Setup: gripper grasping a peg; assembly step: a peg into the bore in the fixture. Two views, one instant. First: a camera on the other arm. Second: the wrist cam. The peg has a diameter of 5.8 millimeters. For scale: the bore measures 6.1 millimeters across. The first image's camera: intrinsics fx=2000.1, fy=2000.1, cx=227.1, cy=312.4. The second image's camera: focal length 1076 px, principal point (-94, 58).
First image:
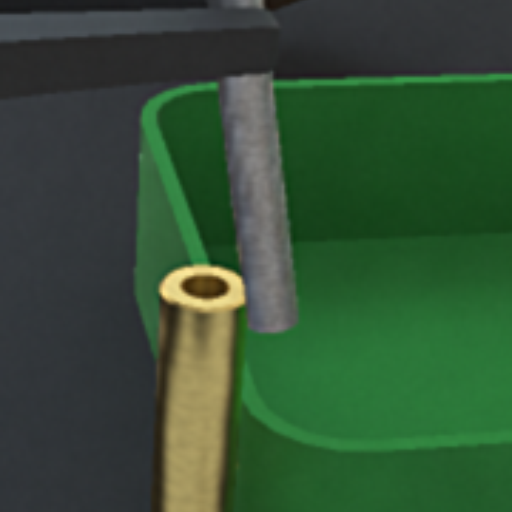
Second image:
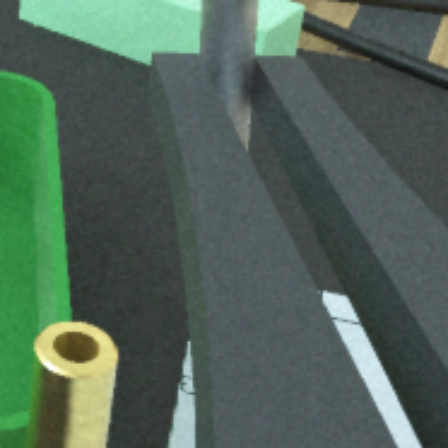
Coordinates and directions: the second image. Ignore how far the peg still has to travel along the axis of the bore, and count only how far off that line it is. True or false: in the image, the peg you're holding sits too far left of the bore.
False

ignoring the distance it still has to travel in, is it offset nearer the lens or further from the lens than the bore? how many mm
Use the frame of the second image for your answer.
further from the lens, 7.6 mm

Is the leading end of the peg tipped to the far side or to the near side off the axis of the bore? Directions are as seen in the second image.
Far side

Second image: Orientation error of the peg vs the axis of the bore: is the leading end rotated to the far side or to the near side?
Far side

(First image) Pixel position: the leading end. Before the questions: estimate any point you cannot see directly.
(273, 321)

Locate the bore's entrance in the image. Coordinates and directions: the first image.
(205, 286)

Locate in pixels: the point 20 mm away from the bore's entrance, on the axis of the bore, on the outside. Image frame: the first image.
(213, 136)

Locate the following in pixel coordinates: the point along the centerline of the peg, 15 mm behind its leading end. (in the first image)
(258, 197)

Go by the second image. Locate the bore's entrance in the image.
(76, 346)

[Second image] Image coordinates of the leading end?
(213, 301)

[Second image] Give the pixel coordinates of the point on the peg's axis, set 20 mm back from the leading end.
(219, 184)

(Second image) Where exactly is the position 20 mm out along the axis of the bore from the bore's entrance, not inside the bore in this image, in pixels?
(90, 218)

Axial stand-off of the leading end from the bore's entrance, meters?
0.0055 m

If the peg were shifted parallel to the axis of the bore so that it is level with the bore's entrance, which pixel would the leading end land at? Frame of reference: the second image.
(207, 334)

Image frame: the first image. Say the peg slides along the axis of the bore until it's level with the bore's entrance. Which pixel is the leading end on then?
(269, 362)

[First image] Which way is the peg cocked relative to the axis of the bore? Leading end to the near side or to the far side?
Near side

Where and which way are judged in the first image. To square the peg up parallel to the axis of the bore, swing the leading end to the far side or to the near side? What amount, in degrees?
5 deg to the far side

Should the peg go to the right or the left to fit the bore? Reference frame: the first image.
It should go to the left.

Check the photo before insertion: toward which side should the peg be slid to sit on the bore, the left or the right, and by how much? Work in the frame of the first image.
The left, 8.1 mm
